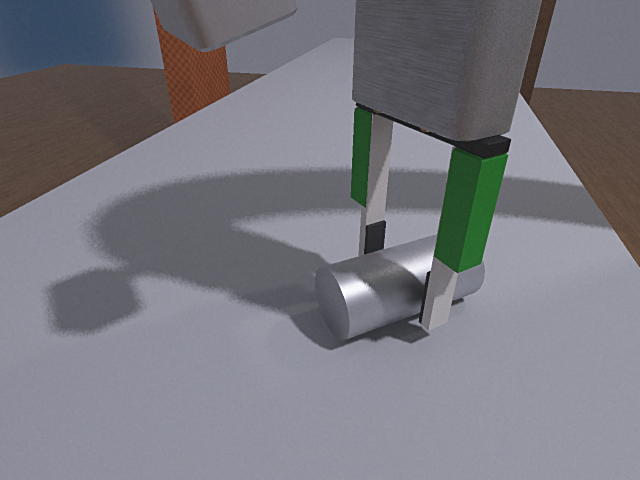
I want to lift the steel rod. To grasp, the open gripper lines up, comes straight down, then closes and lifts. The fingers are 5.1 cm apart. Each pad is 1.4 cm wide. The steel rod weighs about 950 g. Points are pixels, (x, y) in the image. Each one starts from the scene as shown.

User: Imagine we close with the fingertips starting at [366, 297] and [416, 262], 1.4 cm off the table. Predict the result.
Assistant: A finger hits the steel rod on the way in.

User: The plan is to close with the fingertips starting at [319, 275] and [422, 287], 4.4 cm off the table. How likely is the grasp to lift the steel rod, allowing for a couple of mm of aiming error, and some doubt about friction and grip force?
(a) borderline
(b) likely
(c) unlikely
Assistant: c

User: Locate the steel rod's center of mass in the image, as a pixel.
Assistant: [399, 281]

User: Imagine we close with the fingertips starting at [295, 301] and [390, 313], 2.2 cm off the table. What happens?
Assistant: A finger hits the steel rod on the way in.

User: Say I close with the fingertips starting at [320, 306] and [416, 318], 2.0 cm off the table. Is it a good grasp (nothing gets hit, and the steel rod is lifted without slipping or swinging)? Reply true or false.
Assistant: false

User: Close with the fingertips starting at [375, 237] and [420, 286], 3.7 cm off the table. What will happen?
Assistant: It slips out of the fingers as they lift.

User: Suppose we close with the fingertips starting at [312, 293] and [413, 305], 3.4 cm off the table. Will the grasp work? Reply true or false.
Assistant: false

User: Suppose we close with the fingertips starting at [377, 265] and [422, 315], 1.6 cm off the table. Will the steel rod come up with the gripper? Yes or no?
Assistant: Yes

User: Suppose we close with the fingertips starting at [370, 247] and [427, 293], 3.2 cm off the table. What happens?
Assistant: It slips out of the fingers as they lift.
